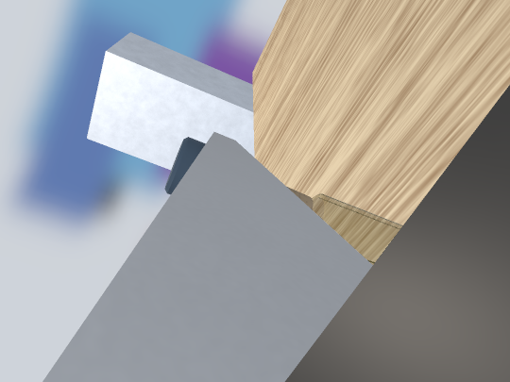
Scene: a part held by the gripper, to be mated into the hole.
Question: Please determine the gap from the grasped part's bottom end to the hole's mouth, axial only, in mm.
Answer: 2.5 mm

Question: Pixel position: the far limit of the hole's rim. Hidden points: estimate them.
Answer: [303, 214]

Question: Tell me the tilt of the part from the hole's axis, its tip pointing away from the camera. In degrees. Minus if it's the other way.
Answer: 0

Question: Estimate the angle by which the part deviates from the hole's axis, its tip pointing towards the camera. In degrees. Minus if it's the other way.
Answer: 0

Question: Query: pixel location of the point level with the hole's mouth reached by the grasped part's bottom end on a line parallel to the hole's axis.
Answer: [311, 215]

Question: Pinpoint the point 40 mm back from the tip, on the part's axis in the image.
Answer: [177, 165]

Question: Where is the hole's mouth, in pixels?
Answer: [312, 217]

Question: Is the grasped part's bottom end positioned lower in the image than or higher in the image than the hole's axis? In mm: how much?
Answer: Higher, 0.5 mm

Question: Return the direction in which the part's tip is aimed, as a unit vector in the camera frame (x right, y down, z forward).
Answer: [0.92, 0.35, 0.15]

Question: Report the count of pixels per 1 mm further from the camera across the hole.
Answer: 1.5

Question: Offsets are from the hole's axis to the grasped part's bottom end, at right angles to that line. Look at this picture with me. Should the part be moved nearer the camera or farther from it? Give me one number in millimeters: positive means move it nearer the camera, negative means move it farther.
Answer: +1.2 mm

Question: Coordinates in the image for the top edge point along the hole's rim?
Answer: [319, 197]

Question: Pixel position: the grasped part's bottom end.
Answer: [303, 212]
